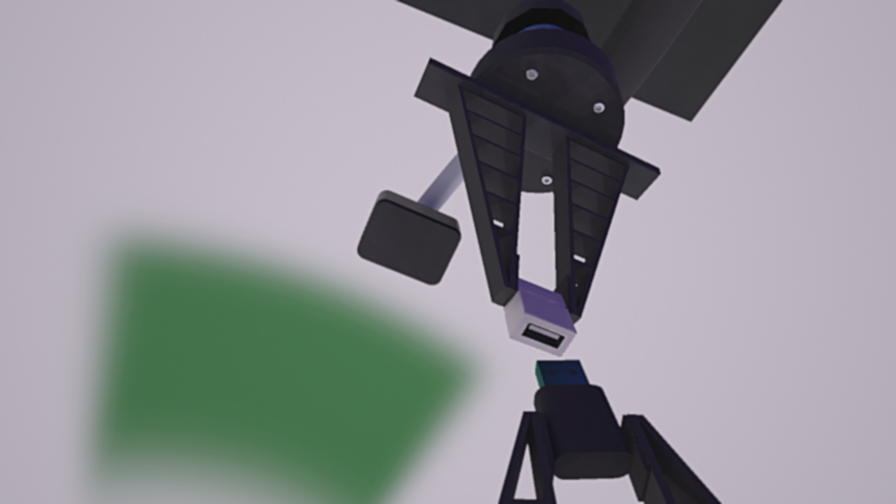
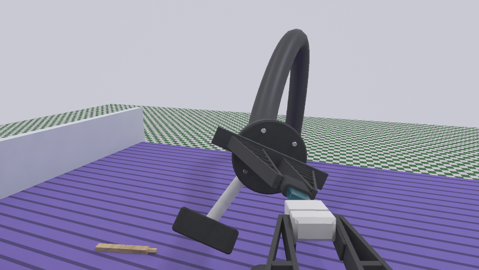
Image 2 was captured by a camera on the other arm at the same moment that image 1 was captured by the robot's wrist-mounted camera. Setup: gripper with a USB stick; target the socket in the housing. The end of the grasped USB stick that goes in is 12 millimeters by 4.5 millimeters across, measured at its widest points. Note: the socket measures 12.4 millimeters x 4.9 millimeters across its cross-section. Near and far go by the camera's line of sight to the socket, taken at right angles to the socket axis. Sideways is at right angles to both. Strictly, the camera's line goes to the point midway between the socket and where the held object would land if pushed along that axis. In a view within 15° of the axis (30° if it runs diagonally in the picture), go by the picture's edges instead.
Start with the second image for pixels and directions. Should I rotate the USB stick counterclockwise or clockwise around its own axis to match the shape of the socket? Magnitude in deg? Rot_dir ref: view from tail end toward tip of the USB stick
Clockwise, 23°
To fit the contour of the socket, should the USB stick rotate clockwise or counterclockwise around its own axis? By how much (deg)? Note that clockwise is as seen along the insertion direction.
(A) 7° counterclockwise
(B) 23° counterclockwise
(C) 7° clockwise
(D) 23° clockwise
D
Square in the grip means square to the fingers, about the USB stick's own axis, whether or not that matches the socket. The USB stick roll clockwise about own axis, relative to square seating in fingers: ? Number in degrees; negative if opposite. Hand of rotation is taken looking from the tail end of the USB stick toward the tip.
0
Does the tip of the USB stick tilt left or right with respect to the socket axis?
Left
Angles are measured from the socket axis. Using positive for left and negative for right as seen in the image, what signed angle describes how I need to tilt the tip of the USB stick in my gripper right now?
-2°
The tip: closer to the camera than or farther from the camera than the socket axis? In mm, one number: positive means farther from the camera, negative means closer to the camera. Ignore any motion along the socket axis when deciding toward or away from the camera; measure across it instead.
+0.8
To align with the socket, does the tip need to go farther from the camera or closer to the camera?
Closer
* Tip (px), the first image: [557, 365]
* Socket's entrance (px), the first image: [543, 335]
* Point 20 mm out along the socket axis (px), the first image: [557, 379]
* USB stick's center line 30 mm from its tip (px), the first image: [588, 452]
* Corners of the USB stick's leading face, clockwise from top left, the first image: [536, 359], [579, 358], [577, 372], [534, 372]
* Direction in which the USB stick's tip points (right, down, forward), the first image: [-0.05, -0.45, 0.89]
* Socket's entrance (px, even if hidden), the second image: [302, 210]
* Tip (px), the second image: [300, 201]
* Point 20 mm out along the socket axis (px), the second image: [295, 197]
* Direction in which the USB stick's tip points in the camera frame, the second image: [-0.05, 0.10, -0.99]
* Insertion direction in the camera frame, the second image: [-0.01, 0.09, -1.00]
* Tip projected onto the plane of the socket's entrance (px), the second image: [305, 210]
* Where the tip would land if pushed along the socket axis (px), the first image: [547, 337]
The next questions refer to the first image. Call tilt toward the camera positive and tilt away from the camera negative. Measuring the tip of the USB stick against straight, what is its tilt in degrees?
+2°
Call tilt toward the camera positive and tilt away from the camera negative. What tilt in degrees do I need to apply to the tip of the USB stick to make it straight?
-2°
